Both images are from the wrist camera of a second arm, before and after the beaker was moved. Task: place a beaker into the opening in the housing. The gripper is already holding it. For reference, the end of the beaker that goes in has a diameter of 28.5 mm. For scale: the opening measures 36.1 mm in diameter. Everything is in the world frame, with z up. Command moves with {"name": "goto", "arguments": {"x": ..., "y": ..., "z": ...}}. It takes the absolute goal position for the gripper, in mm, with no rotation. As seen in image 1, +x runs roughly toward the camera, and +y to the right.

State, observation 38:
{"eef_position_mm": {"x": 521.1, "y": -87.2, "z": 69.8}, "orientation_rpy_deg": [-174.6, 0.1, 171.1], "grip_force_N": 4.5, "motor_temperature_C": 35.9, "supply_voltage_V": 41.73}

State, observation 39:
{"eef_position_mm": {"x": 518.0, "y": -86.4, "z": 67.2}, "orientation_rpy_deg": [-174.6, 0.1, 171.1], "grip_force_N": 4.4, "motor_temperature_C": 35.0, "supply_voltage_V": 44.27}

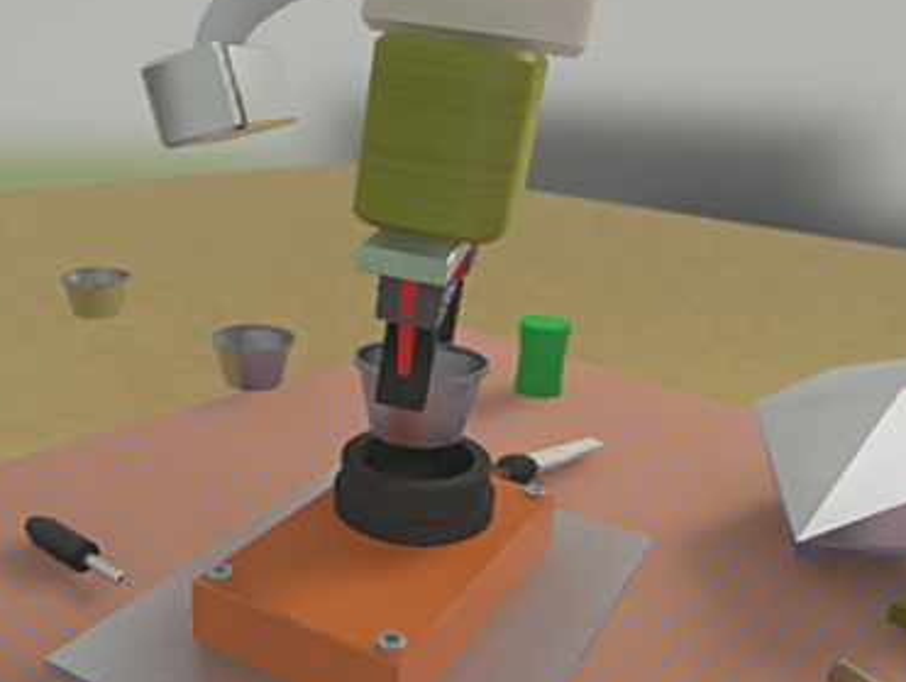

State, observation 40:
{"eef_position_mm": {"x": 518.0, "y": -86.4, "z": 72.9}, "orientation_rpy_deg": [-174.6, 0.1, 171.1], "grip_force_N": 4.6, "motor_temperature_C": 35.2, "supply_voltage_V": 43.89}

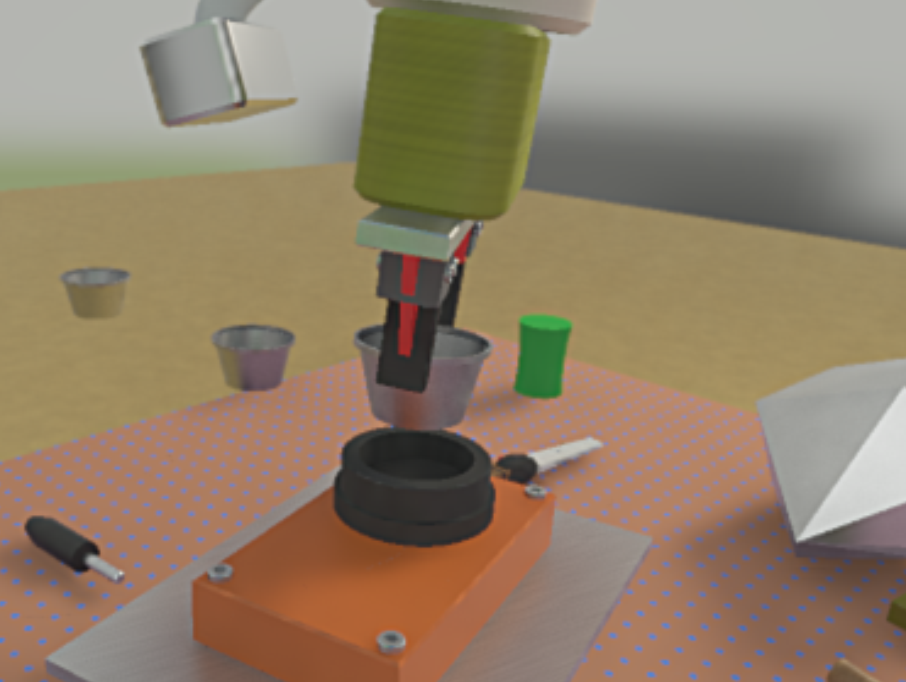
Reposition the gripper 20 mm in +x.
{"name": "goto", "arguments": {"x": 538.0, "y": -86.4, "z": 72.9}}
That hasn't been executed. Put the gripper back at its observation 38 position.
{"name": "goto", "arguments": {"x": 521.1, "y": -87.2, "z": 69.8}}
